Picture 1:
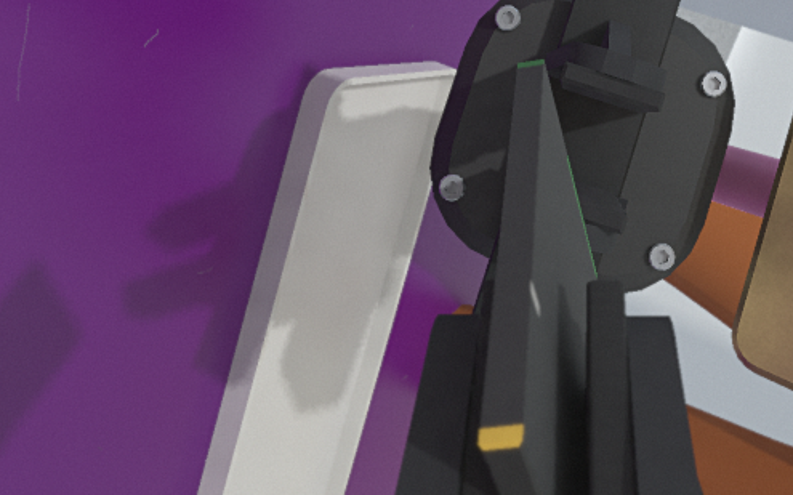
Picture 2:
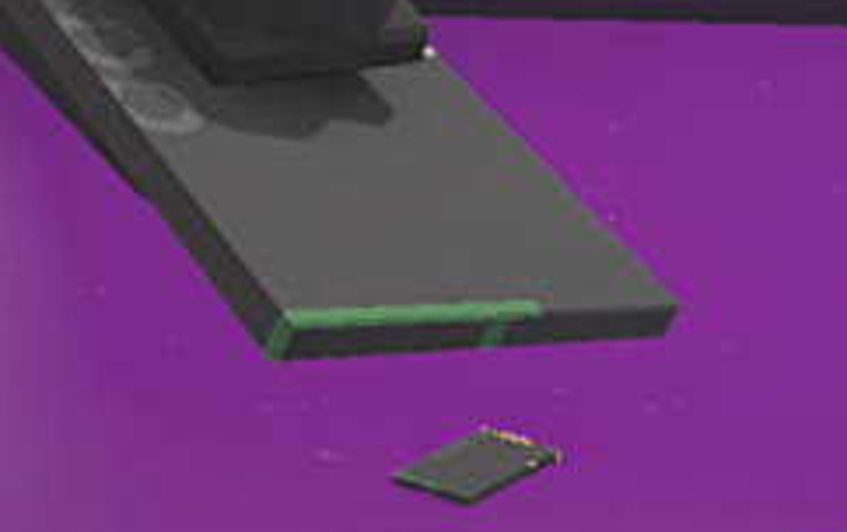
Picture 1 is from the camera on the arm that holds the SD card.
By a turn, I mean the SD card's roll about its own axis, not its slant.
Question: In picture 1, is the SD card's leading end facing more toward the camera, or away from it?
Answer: Away

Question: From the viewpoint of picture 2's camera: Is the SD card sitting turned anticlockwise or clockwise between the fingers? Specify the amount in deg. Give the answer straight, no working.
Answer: 11° clockwise

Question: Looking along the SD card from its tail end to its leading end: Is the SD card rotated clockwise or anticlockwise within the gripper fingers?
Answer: Anticlockwise

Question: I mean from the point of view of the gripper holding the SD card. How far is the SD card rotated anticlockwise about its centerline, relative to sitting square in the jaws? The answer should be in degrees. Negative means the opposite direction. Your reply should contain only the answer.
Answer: 11

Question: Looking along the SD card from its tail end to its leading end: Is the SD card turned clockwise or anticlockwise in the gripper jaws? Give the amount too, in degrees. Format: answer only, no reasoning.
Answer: 11° anticlockwise
